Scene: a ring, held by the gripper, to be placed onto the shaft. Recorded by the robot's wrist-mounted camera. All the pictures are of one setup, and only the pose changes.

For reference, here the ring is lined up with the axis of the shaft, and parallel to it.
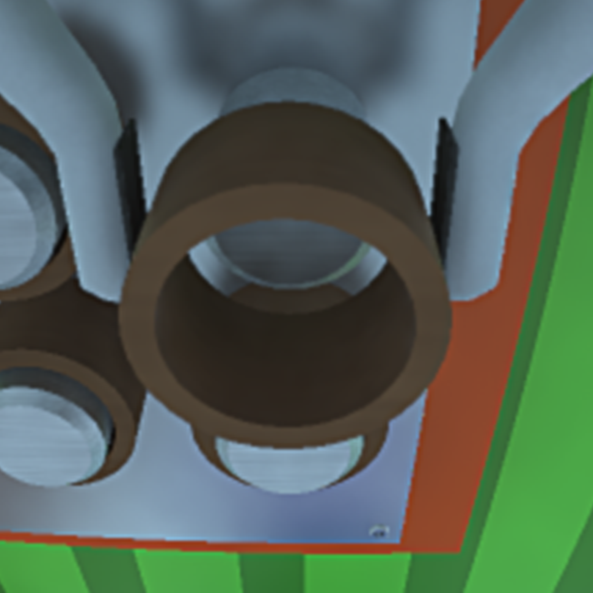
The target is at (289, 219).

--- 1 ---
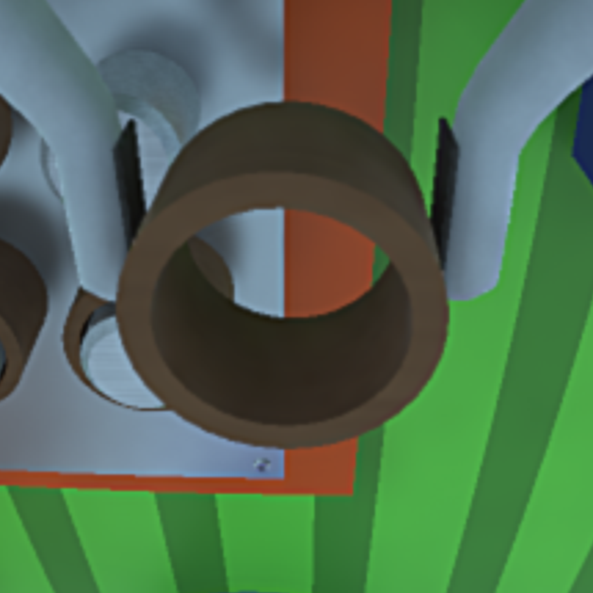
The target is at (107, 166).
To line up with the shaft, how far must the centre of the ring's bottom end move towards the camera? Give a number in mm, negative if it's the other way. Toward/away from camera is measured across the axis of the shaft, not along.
-12.1
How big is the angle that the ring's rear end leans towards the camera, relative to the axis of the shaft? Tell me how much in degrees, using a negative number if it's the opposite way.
2
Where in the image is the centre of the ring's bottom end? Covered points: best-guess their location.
(290, 229)
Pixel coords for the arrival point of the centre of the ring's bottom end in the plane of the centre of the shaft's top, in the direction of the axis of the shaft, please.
(293, 144)
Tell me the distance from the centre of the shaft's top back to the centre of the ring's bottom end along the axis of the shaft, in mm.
25.3
